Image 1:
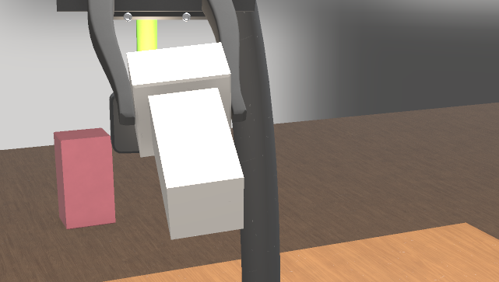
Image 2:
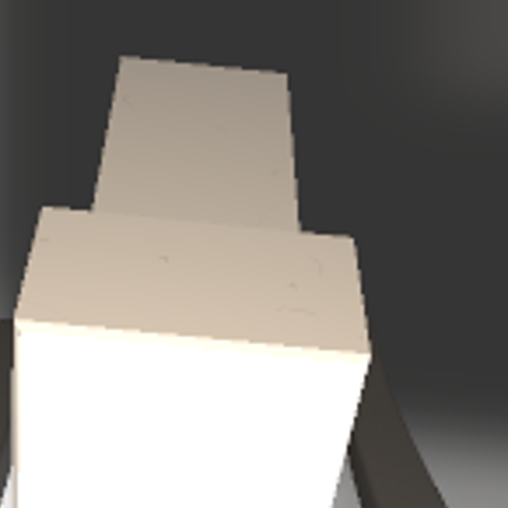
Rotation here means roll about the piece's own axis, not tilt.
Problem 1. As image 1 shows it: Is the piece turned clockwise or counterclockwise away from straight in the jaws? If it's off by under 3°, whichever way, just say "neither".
Counterclockwise
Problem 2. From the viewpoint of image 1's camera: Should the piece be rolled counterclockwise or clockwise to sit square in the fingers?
Clockwise
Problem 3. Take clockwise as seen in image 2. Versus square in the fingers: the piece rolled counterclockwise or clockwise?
Clockwise
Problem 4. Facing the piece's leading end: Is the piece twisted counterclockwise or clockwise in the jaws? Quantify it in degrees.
Counterclockwise, 6°
